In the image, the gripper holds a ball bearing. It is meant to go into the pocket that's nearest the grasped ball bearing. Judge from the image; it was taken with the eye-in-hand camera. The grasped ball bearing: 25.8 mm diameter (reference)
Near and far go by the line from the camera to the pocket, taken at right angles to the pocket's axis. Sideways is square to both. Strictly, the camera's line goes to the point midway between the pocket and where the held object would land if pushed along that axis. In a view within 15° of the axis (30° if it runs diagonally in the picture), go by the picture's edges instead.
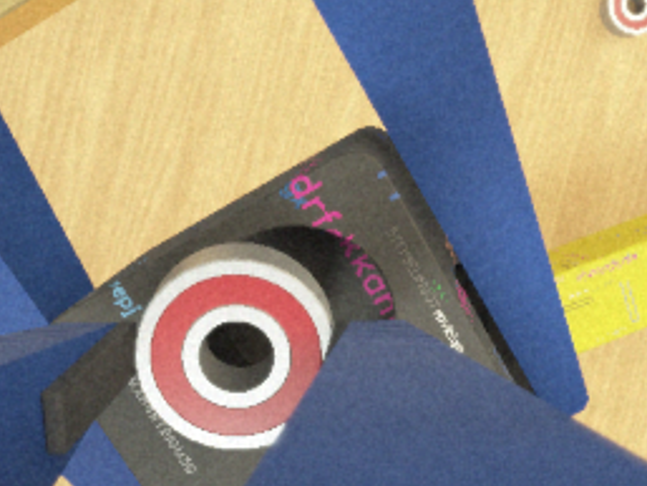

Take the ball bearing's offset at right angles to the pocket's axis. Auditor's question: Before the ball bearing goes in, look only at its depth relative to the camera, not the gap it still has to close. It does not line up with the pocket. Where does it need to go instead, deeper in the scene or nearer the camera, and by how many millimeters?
Nearer the camera, 5.2 mm

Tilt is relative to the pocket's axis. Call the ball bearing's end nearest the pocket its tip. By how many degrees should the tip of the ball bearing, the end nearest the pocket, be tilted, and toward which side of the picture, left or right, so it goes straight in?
6° to the right

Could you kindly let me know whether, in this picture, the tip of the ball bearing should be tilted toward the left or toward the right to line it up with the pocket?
The tip should be tilted toward the right.

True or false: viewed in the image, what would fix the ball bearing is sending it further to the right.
True

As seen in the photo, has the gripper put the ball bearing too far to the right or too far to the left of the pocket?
It has put it too far to the left.

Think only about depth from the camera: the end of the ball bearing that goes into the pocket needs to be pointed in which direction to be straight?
Toward the camera

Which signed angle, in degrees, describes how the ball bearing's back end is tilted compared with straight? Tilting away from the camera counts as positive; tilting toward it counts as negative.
-3°

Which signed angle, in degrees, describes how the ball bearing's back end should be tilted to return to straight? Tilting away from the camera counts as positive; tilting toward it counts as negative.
+3°
